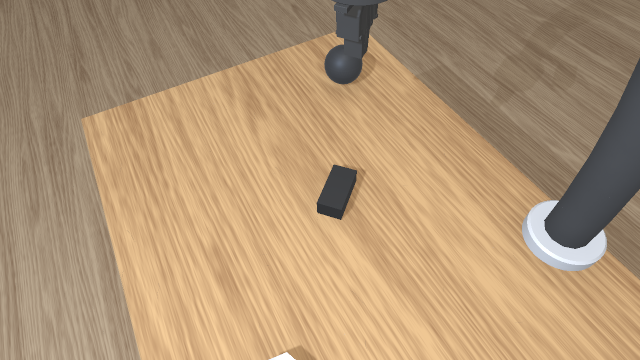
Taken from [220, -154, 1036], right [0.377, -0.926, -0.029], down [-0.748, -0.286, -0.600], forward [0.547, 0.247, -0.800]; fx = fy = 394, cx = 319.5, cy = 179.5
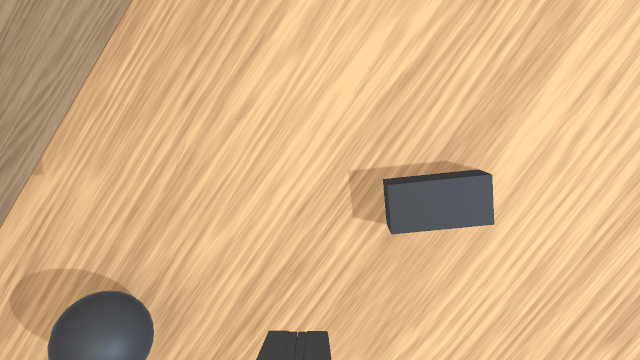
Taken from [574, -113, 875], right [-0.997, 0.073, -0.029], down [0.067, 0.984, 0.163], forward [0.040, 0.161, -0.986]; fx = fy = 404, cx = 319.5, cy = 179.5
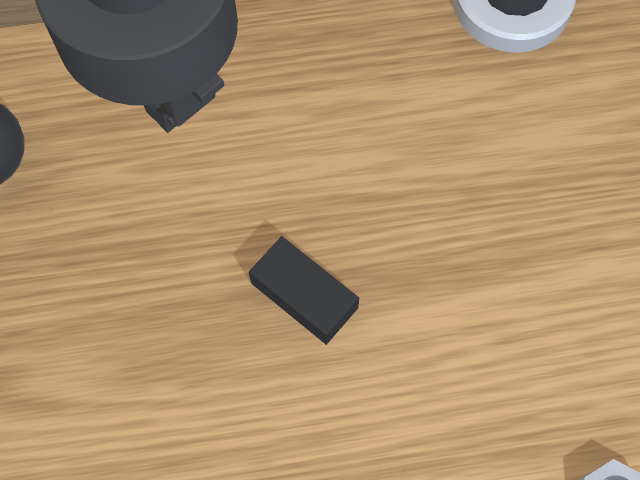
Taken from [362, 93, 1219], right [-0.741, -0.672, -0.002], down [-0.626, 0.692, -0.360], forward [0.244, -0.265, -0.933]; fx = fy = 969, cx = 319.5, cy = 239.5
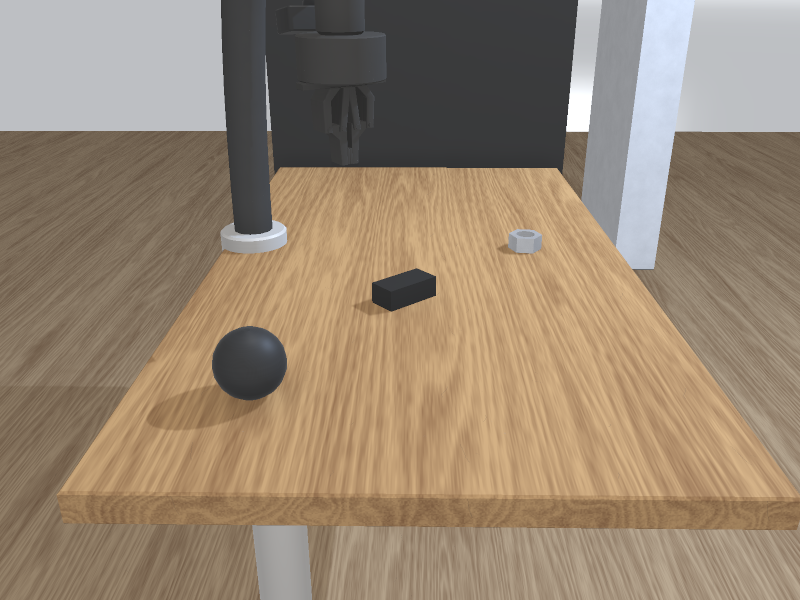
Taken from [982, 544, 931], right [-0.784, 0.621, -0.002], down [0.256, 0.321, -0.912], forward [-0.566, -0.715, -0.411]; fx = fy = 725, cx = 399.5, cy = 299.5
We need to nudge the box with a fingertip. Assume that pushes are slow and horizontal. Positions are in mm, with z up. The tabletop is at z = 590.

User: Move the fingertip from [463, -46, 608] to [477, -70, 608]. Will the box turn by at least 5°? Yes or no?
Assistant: Yes
